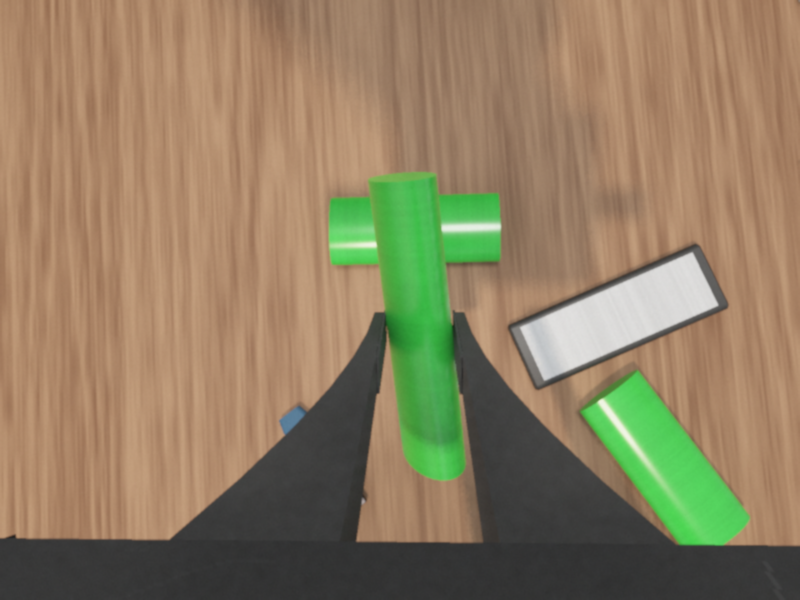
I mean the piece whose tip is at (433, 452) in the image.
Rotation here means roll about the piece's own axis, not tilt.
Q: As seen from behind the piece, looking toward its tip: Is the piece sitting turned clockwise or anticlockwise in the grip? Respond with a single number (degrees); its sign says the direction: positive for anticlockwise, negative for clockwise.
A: 16

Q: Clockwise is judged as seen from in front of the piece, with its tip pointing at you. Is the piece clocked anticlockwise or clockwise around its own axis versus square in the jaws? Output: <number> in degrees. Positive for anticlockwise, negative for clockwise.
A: -16
